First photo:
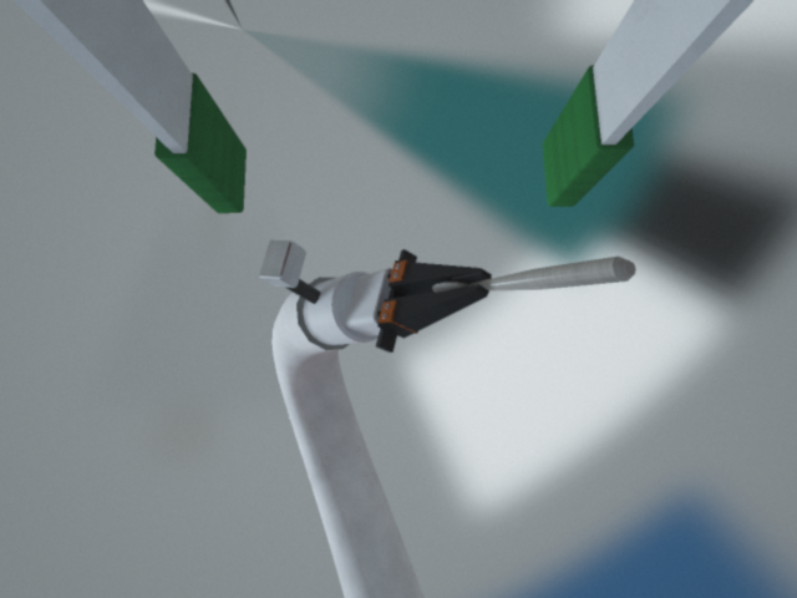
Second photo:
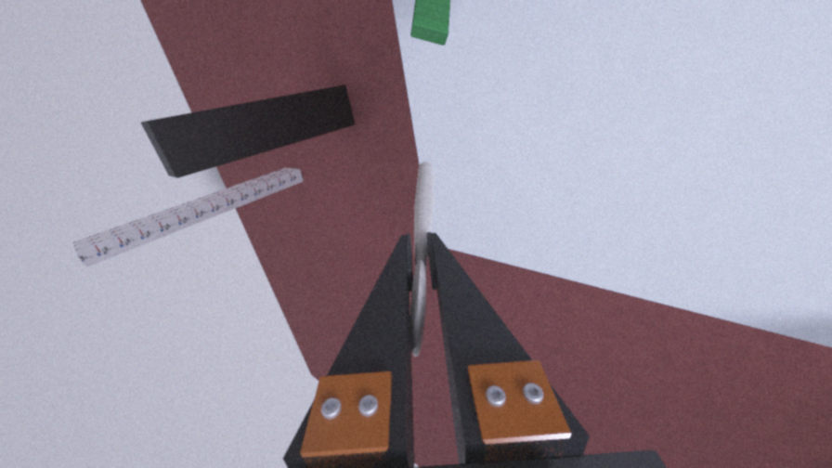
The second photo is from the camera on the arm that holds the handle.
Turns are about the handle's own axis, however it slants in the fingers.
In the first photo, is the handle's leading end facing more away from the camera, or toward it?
toward
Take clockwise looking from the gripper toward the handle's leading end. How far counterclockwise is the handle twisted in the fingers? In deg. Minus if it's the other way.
-5.2
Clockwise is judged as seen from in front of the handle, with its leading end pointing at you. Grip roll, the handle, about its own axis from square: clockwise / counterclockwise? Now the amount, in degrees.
counterclockwise, 5.2°
